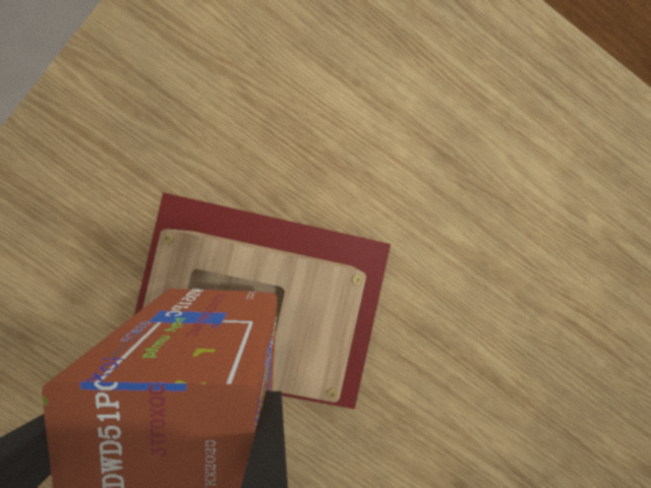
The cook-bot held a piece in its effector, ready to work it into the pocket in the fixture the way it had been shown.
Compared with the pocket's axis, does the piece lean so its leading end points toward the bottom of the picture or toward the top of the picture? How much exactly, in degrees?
up, 11°
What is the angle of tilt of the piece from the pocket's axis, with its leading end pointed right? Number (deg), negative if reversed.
0
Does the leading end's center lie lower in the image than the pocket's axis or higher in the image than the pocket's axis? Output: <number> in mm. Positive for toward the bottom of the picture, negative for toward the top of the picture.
2.9
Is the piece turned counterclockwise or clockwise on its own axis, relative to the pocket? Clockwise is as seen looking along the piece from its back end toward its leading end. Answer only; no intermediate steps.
counterclockwise
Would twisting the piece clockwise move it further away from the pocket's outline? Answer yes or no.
No
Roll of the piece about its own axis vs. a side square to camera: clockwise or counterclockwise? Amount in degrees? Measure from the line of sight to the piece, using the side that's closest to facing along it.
counterclockwise, 24°
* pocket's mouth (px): (229, 324)
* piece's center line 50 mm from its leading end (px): (184, 412)
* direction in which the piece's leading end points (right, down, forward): [-0.07, -0.18, 0.98]
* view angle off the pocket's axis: 21°
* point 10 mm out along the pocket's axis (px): (224, 329)
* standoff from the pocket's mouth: 20.5 mm
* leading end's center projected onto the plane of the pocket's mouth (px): (230, 328)
